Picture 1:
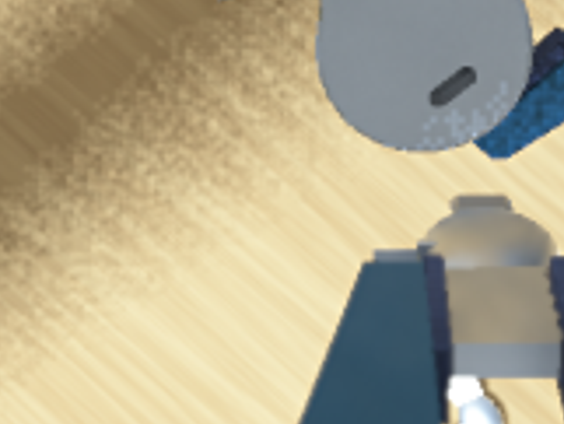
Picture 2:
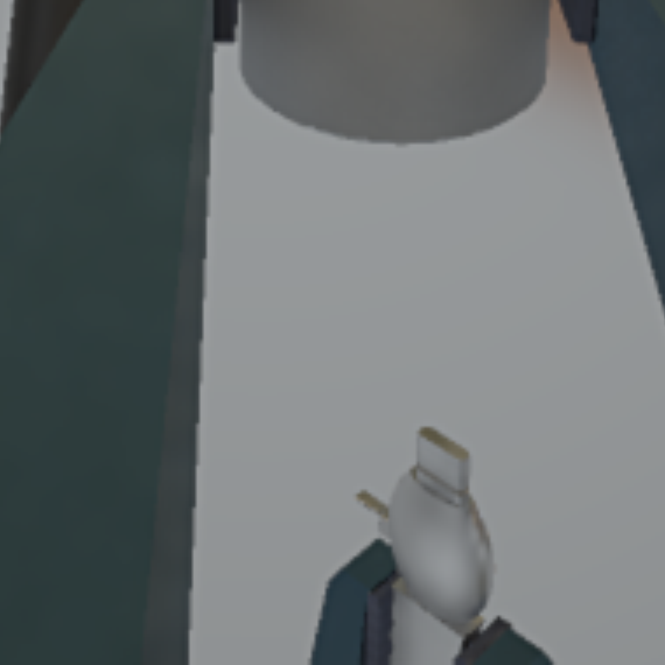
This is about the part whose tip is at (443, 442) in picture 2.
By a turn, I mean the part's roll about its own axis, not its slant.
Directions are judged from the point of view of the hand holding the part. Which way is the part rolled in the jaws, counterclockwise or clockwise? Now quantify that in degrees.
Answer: 1° counterclockwise
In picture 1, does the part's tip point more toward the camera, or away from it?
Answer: Away
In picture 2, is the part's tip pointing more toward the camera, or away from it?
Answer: Toward
